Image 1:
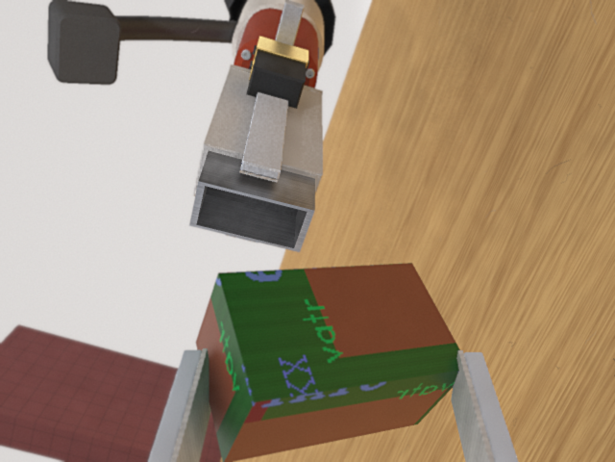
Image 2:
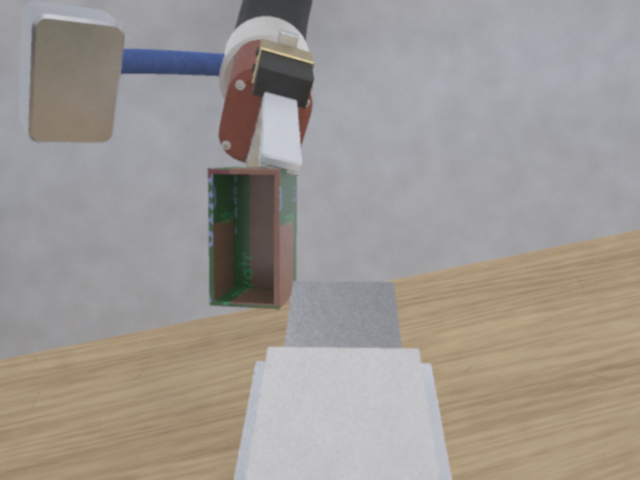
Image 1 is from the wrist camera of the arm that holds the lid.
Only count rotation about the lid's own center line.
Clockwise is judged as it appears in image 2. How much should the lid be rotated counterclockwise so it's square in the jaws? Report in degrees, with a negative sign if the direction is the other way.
-21.0
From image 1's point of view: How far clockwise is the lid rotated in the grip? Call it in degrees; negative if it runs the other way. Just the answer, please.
21.0
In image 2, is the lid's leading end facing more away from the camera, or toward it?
Toward
